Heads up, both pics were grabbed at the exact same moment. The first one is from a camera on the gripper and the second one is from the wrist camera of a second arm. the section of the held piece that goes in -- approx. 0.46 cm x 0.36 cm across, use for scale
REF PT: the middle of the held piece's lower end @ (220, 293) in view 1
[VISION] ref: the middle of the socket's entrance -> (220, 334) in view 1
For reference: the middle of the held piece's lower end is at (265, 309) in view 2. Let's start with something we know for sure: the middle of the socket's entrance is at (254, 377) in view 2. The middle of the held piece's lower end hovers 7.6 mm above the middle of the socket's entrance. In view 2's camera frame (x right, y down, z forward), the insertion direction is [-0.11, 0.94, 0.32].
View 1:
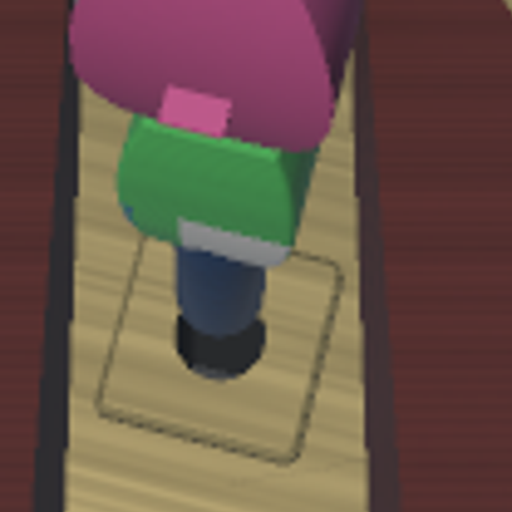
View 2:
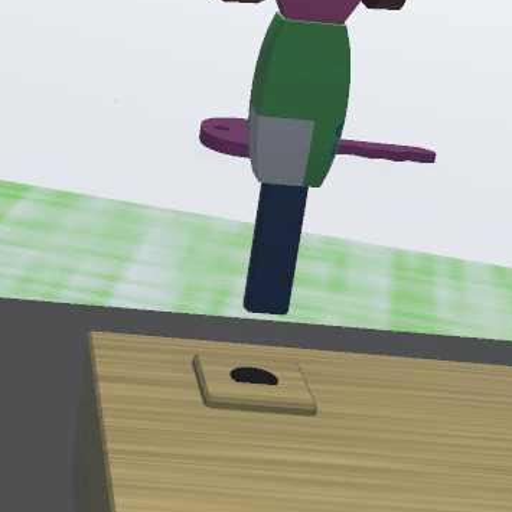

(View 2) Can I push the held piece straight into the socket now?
Yes. It's lined up and straight, so push it straight in.
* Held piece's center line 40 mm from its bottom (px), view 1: (221, 6)
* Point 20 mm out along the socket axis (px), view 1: (218, 221)
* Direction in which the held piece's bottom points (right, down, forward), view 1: [0.00, 0.45, 0.89]
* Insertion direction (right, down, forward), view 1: [0.01, 0.45, 0.89]
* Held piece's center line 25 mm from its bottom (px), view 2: (303, 64)
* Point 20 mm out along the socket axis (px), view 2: (284, 190)
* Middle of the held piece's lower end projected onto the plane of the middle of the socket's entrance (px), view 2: (254, 377)
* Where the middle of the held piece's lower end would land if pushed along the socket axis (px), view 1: (220, 333)
